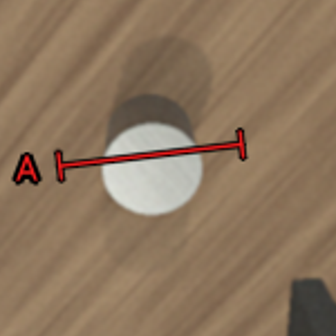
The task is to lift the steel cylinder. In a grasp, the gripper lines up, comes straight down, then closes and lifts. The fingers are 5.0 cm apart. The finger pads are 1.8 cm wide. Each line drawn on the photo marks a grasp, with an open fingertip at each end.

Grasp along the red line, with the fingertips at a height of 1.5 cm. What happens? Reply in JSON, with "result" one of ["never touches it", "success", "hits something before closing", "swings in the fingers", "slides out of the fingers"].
{"result": "success"}
